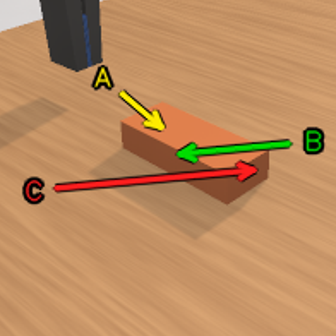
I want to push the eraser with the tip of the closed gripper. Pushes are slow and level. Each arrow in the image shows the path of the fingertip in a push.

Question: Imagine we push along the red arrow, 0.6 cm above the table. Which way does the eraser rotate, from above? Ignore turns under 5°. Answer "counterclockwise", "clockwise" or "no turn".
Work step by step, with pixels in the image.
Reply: The push goes from [56, 188] to [253, 170].
In the image, it goes mostly right.
The center of mass is at [191, 148].
The push's line passes below the center of mass.
Pushing right, below the center of mass, turns it counterclockwise.
Answer: counterclockwise
